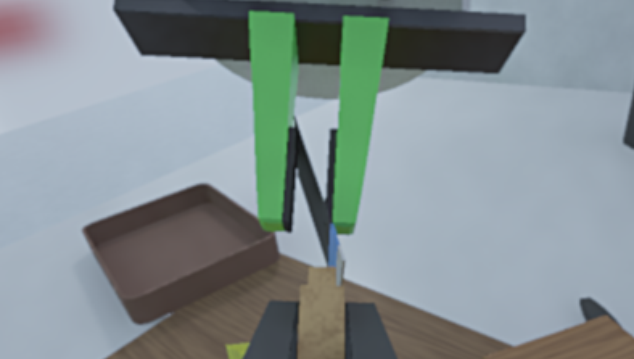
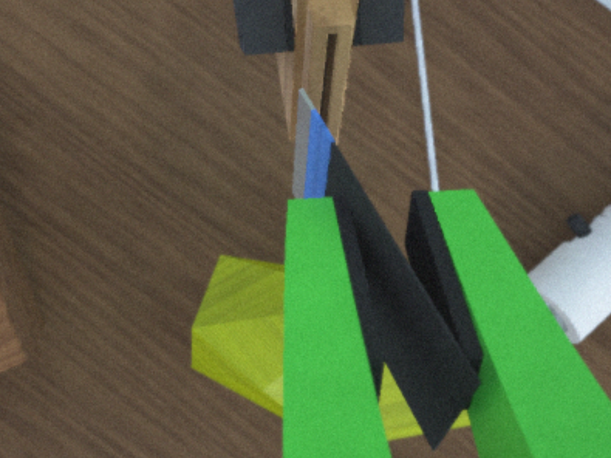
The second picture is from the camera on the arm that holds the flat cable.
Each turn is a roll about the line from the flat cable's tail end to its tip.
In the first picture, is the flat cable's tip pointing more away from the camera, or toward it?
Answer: Toward
